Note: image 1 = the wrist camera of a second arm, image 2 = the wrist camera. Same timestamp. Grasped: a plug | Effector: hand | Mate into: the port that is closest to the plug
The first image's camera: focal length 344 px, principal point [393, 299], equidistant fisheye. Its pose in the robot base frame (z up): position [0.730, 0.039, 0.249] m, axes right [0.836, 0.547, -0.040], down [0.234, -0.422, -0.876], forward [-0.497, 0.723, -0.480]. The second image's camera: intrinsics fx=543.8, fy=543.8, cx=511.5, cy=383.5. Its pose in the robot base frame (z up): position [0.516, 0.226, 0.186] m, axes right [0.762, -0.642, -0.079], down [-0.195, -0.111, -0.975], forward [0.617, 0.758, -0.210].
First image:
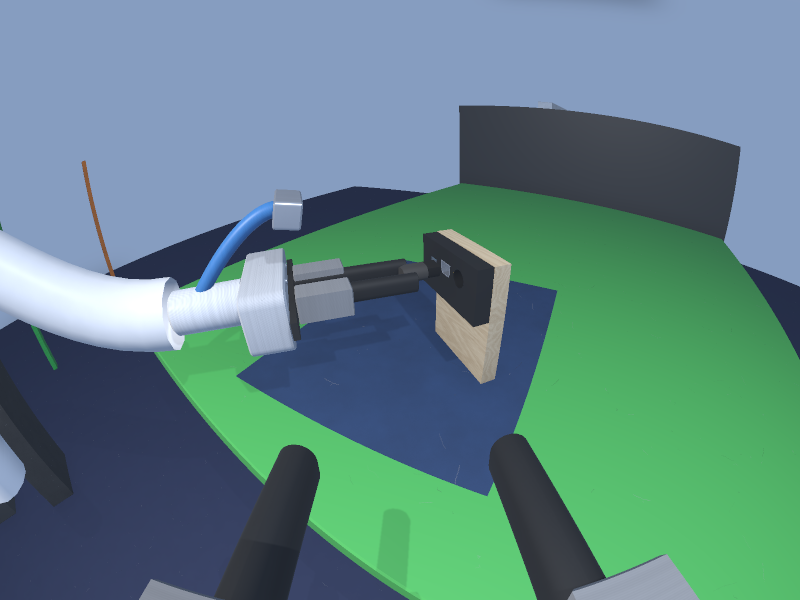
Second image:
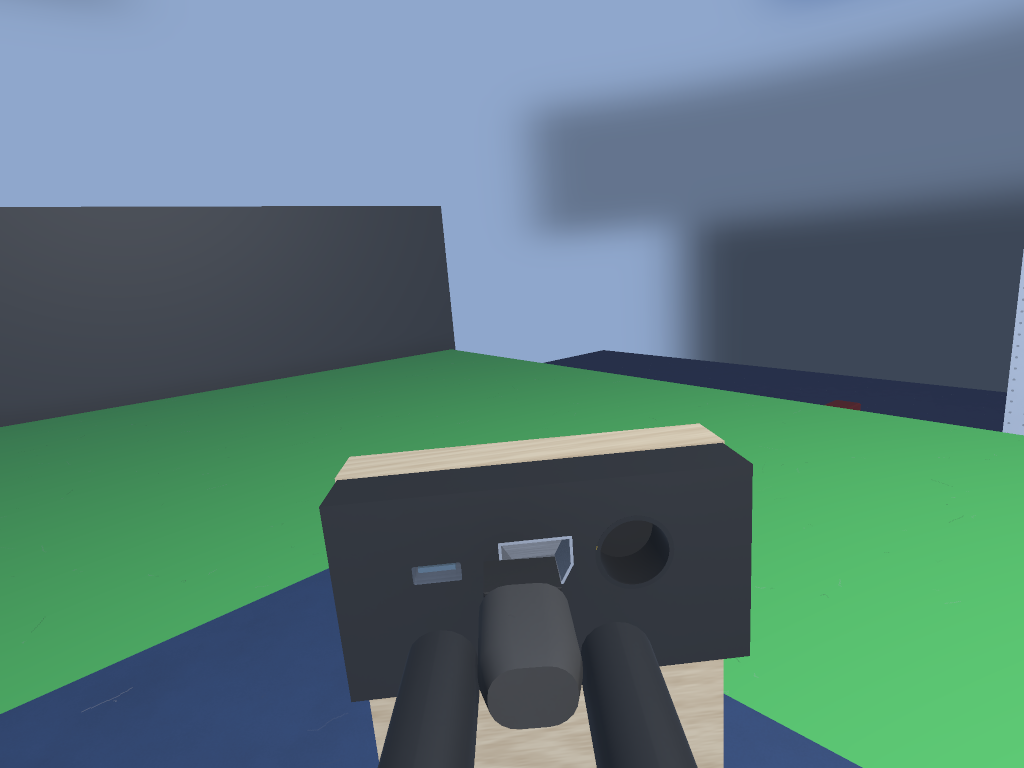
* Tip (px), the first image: [437, 268]
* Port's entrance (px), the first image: [445, 268]
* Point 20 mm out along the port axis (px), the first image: [427, 272]
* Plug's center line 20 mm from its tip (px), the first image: [418, 271]
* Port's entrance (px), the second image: [536, 563]
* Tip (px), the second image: [520, 579]
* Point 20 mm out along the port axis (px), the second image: [546, 610]
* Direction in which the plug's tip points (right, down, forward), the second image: [-0.05, -0.20, 0.98]
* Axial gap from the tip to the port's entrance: 6.7 mm
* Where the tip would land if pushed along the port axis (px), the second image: [518, 565]
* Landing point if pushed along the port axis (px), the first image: [443, 267]
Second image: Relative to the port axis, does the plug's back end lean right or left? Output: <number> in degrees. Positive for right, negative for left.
-1
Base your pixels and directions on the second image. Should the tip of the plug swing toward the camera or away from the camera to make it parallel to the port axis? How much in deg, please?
Toward, 1°
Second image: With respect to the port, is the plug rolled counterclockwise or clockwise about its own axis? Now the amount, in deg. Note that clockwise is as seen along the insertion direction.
Clockwise, 2°
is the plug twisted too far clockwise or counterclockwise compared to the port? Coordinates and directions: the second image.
clockwise
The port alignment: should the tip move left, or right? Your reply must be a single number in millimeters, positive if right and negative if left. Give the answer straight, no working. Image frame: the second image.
4.8
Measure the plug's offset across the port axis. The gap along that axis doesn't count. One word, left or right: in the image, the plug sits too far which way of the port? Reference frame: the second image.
left
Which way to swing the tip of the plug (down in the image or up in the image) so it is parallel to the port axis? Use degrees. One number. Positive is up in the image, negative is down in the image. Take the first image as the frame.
1
